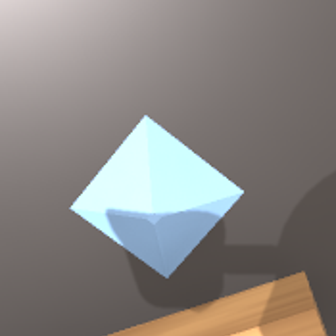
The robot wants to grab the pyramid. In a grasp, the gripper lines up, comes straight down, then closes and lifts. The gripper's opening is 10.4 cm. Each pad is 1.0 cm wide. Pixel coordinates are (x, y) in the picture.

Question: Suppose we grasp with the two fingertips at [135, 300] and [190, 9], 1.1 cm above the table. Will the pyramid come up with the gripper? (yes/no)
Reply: no
